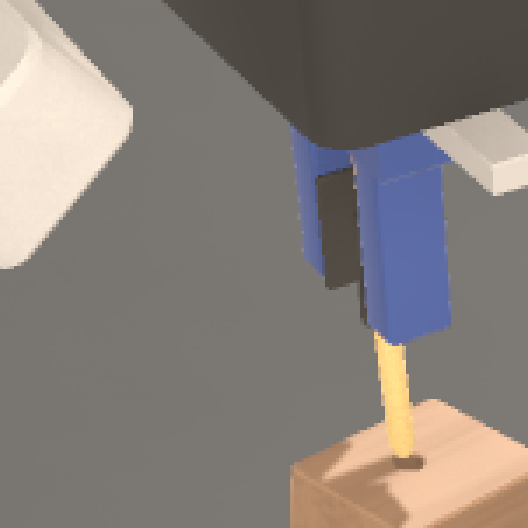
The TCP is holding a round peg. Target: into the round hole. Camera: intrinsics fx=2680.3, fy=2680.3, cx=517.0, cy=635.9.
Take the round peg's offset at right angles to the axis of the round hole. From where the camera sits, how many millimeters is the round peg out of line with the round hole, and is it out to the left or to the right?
1 mm, to the left

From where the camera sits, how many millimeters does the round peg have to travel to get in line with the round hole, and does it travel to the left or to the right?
1 mm, to the right

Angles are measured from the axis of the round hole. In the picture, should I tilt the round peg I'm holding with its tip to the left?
Yes

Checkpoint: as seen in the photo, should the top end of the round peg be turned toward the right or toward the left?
right

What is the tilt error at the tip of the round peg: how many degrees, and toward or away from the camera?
20° toward the camera

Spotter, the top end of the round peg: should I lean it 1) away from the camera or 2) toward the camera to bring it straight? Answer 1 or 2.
2

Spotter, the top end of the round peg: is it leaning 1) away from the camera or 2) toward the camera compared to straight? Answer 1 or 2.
1
